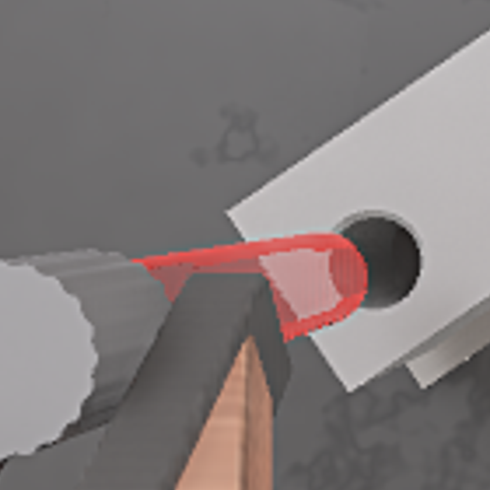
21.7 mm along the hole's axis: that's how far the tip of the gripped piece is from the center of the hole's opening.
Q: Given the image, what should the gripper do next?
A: It's lined up and straight, so push it straight in.
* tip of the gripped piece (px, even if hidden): (323, 278)
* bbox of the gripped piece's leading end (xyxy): [281, 236, 365, 320]
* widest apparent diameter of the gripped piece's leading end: 85 px
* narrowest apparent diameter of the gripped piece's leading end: 83 px
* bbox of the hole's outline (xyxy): [326, 217, 419, 310]
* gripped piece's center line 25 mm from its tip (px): (241, 298)
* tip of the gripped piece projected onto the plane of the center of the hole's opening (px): (376, 264)
